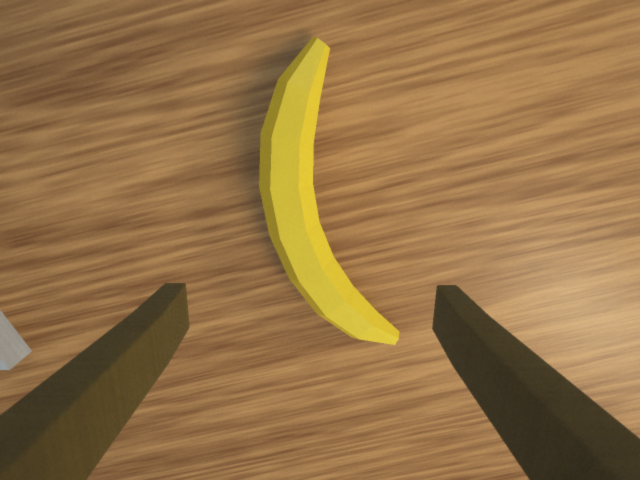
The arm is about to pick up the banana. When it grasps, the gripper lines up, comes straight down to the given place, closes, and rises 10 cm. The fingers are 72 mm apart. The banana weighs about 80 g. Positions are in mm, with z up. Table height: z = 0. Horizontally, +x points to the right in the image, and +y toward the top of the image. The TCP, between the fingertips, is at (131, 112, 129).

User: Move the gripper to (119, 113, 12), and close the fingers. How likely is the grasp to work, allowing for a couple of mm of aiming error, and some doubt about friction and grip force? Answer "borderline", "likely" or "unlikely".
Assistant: borderline
